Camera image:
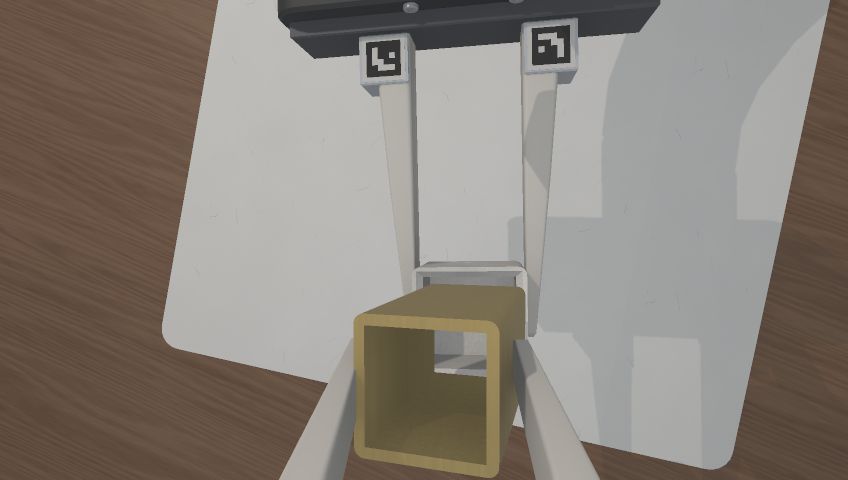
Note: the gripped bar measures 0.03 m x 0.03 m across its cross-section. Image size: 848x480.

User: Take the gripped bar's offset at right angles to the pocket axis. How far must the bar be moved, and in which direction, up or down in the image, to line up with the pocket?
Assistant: 0.6 mm up
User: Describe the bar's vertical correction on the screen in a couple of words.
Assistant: Move it up
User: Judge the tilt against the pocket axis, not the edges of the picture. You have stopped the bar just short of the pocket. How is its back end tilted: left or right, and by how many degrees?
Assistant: Left, 8°
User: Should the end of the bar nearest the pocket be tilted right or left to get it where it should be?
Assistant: left
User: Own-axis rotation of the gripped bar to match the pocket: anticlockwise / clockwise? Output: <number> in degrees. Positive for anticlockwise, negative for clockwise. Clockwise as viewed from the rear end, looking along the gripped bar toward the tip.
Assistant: 1
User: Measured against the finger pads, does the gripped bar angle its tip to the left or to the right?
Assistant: Right
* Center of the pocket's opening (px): [469, 324]
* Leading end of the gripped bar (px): [474, 334]
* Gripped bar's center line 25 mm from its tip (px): [455, 355]
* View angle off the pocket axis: 12°
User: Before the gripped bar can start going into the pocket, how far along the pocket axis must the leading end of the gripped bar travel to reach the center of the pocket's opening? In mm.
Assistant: Unclear when looking along the axis: roughly 5 to 22 mm. A side view would settle it.
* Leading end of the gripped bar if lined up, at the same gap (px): [467, 332]
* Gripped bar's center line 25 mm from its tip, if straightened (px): [470, 356]
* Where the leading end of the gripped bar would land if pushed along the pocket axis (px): [476, 326]
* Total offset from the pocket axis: 2.4 mm
